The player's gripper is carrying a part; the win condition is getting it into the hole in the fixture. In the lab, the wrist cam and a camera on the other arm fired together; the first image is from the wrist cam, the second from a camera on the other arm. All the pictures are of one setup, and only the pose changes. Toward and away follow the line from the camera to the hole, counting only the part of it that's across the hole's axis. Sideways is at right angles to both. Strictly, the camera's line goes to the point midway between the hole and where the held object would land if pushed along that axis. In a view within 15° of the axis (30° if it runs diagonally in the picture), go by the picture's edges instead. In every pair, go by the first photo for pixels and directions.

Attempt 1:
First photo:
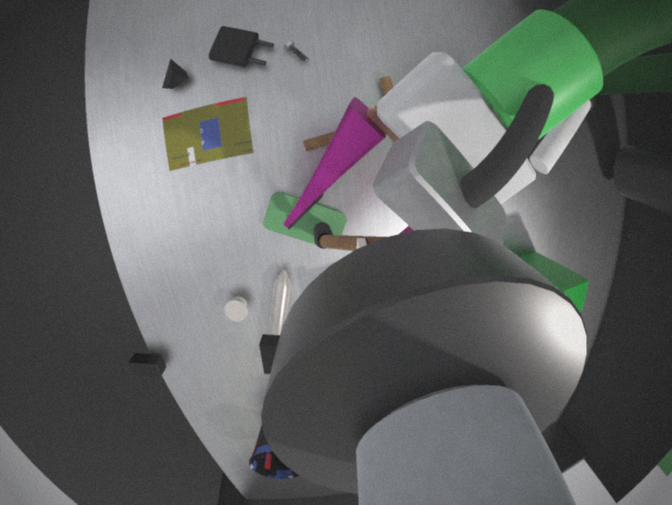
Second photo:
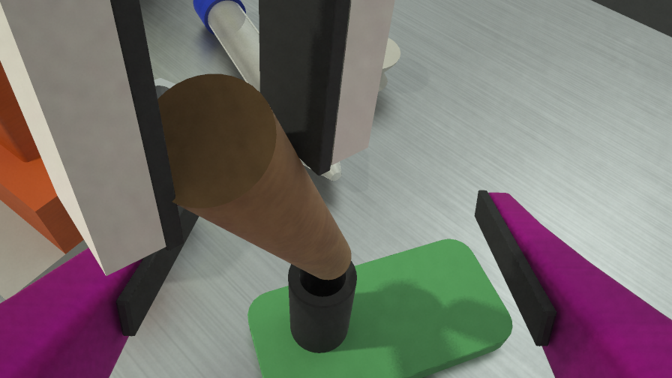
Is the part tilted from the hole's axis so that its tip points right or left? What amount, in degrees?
24 degrees left

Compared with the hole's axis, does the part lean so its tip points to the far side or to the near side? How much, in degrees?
8 degrees to the far side
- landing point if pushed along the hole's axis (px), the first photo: (324, 237)

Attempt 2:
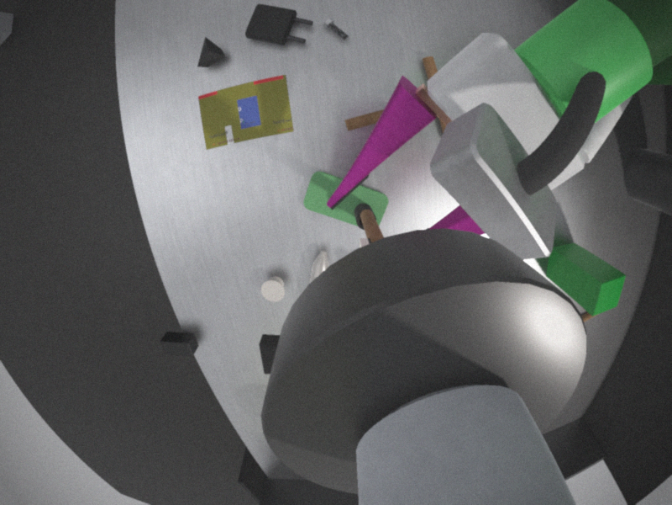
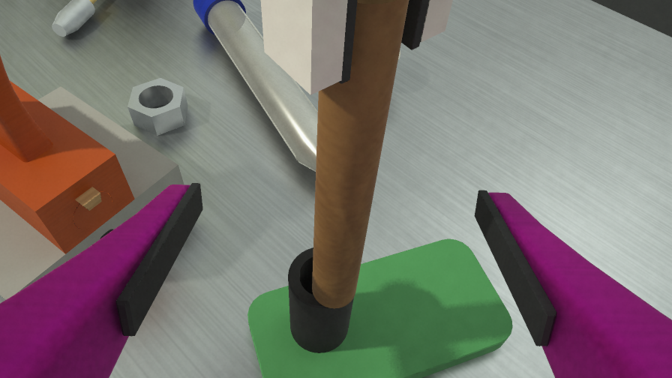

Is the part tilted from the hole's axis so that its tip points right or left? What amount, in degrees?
0 degrees

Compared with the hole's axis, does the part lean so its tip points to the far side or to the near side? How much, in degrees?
0 degrees
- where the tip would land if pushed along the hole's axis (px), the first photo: (366, 215)

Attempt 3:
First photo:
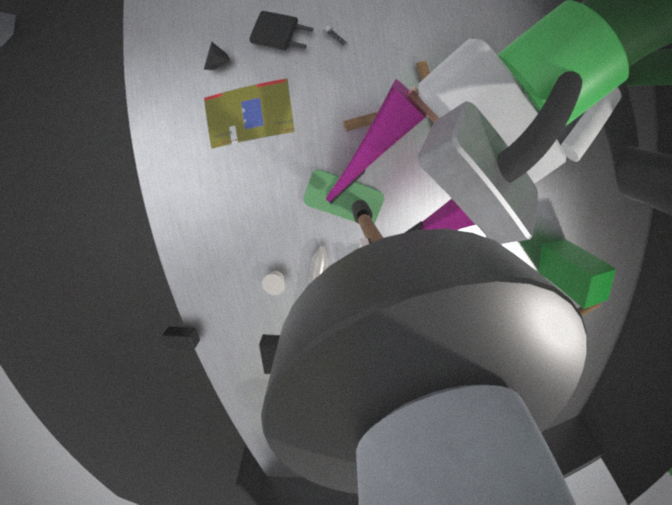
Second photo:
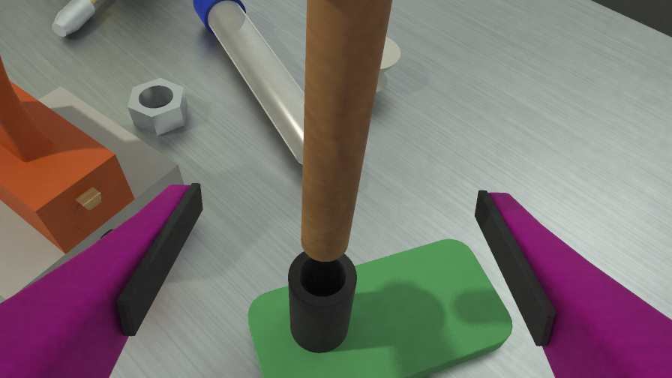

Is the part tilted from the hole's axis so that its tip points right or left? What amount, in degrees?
2 degrees left

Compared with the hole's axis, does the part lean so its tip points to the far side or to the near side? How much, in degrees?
2 degrees to the far side
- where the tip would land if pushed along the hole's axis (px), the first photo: (362, 216)

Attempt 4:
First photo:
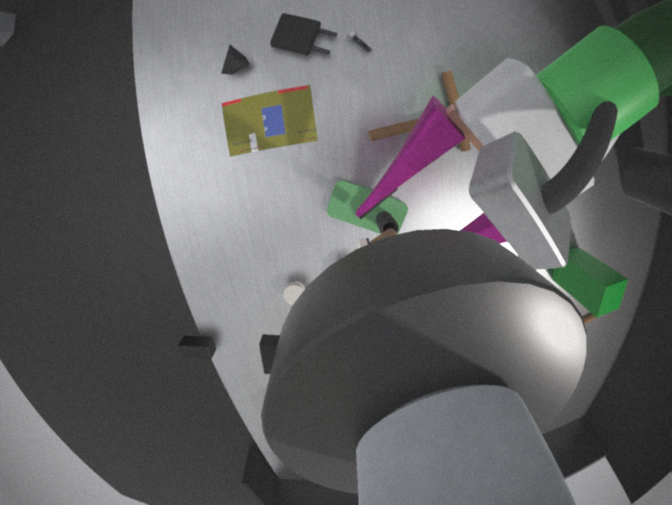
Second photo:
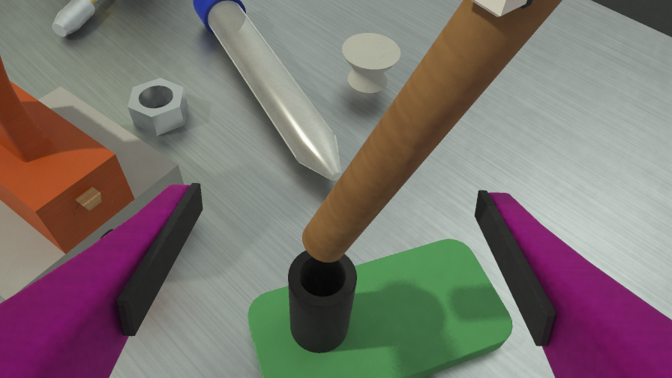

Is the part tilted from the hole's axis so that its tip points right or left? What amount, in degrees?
7 degrees right

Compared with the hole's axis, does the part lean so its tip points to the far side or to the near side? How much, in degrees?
19 degrees to the far side
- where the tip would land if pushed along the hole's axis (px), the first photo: (388, 230)
